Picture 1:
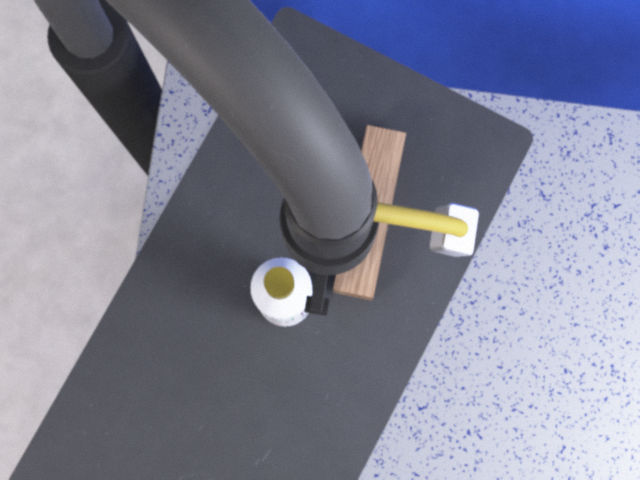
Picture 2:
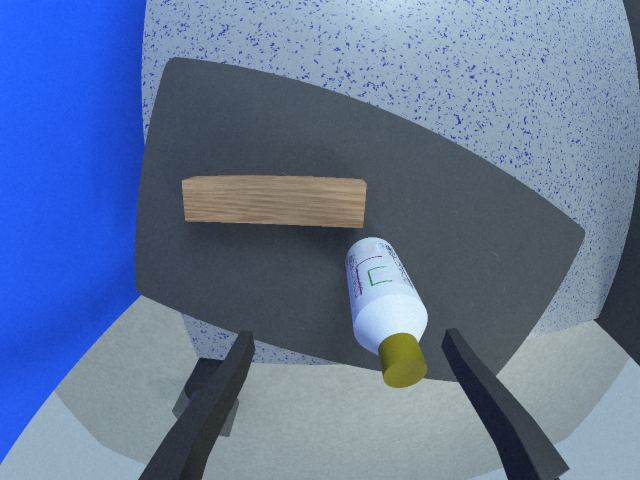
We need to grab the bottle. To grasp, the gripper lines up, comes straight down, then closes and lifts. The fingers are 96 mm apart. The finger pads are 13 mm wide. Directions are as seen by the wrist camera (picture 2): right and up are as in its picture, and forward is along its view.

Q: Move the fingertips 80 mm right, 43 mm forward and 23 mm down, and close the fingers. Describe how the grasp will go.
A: A finger hits the bottle on the way in.

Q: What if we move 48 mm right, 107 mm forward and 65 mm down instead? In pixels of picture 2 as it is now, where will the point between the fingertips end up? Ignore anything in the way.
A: [387, 362]

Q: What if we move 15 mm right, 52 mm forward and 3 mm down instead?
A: [365, 319]

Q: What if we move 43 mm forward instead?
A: [343, 318]

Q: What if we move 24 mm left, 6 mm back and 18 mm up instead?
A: [301, 311]

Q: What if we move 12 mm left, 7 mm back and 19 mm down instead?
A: [327, 384]

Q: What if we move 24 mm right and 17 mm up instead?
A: [401, 307]

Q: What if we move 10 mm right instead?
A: [371, 342]
